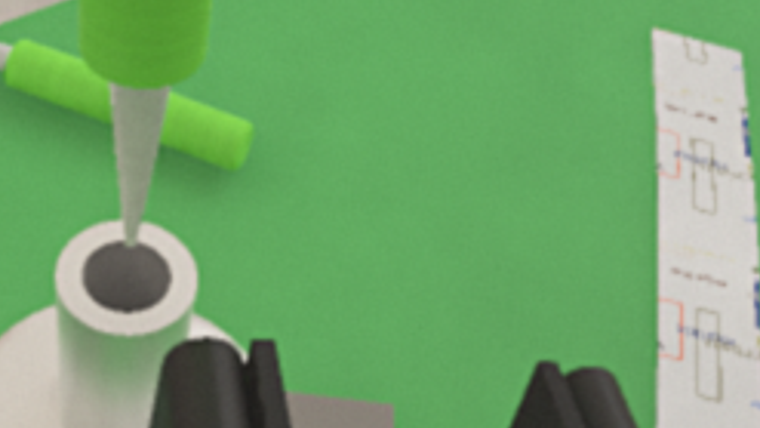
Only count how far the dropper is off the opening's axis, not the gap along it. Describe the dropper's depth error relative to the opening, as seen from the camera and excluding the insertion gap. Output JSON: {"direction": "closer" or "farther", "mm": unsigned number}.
{"direction": "closer", "mm": 2.1}
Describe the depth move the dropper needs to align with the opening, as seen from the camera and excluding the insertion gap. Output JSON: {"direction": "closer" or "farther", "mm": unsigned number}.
{"direction": "farther", "mm": 2.1}
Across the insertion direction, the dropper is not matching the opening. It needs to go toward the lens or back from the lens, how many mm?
Back from the lens, 2.1 mm.
